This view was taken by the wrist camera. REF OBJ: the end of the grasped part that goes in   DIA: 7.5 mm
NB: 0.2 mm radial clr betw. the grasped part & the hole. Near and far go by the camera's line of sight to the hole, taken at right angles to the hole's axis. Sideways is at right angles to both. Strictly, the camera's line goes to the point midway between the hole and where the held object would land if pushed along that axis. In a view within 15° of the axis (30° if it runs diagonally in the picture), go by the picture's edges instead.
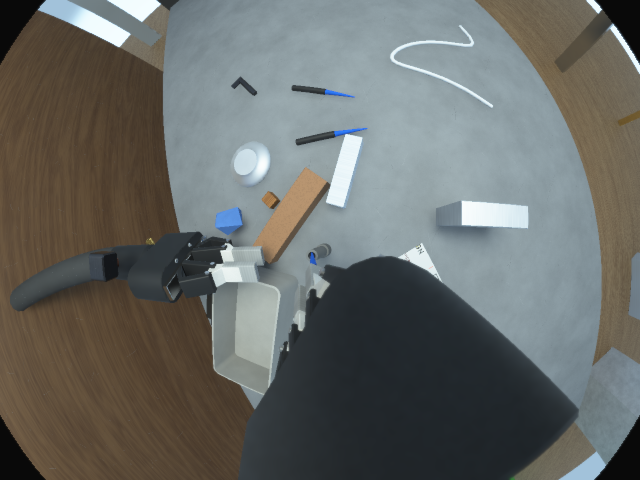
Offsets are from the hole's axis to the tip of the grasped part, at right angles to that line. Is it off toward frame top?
Yes
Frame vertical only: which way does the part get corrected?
Toward the bottom
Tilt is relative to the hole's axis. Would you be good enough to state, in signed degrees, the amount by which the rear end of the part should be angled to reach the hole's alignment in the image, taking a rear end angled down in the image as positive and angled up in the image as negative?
-18°
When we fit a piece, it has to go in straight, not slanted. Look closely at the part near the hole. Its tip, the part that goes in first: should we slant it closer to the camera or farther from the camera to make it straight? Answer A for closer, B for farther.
A
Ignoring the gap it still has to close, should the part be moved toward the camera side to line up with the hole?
No
